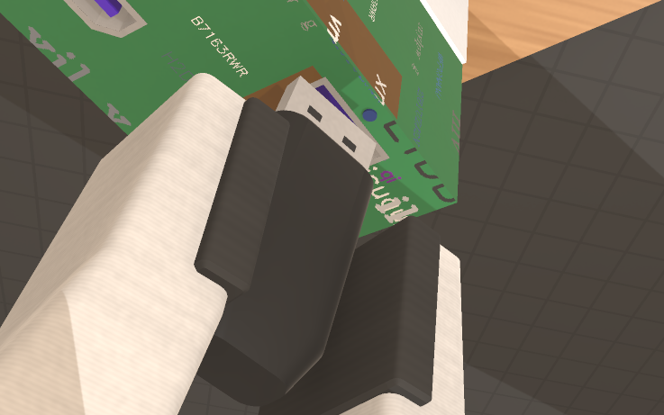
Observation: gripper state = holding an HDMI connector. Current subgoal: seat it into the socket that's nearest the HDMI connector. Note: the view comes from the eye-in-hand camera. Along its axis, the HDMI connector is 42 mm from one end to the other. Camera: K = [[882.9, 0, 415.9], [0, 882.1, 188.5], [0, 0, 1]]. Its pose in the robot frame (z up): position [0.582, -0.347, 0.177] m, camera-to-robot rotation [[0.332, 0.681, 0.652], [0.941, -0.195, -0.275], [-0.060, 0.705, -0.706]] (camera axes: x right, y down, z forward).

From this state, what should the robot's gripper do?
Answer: Swing the HDMI connector's rear end 6° right, pivoting on its tip. Twist it 14° clockwise, as seen from its rear end. Move the HDMI connector 1.5 mm right and 5.2 mm farther from the camera. Then push it straight in.
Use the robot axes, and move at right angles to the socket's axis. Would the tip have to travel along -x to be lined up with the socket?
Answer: no
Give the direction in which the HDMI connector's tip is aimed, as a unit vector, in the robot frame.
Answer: [0.08, 0.08, -0.99]
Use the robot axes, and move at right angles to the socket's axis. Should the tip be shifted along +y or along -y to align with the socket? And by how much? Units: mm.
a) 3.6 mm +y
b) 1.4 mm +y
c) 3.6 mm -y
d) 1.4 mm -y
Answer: d
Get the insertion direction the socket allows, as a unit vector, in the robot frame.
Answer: [0.00, 0.00, -1.00]
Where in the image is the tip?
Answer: x=328, y=117
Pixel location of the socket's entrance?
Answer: x=337, y=127
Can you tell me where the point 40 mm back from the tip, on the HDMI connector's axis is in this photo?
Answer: x=234, y=356
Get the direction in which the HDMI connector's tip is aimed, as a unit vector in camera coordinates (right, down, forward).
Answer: [0.16, -0.66, 0.73]
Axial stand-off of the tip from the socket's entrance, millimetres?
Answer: 4.1 mm
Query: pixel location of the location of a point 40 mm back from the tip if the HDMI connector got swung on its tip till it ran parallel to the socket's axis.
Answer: x=277, y=371
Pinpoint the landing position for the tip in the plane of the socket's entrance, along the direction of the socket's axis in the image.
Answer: x=332, y=97
